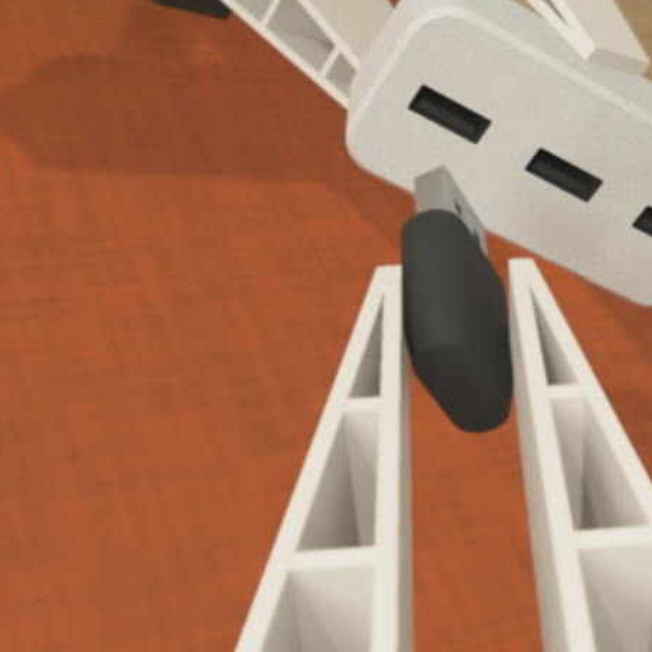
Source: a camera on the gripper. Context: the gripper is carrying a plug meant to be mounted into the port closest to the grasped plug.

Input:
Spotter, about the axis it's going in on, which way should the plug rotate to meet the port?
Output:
Counterclockwise
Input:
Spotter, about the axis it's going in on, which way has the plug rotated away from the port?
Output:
Clockwise
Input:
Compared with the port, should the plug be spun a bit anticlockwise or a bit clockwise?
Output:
anticlockwise
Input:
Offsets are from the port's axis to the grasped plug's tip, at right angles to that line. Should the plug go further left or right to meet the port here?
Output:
right
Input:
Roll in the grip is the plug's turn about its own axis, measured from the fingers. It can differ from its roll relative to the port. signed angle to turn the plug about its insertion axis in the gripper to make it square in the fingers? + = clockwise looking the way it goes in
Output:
+25°
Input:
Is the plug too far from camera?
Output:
Yes
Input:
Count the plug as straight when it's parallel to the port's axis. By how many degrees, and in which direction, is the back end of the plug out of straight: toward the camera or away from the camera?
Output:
6°, away from the camera
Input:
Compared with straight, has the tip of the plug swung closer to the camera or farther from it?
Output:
closer
